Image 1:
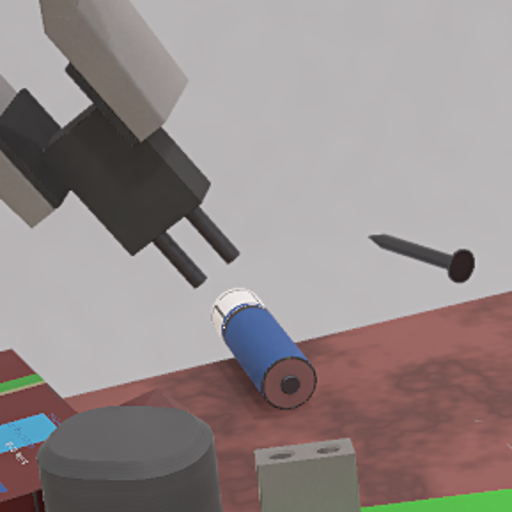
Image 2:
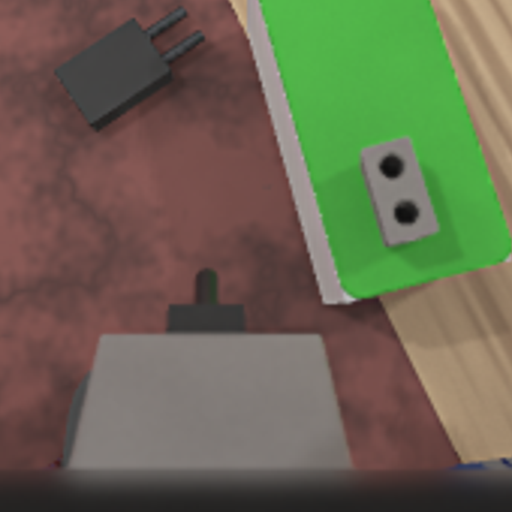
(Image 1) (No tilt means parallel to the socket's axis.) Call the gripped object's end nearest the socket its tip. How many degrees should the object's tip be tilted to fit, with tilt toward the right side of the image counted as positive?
-34.2°

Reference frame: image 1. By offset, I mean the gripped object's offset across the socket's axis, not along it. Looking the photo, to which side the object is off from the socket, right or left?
Left

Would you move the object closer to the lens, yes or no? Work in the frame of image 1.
Yes

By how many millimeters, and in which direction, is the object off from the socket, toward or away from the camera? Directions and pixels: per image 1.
31.2 mm away from the camera

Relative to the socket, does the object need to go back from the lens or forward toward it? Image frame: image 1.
Forward toward the lens, 31.2 mm.
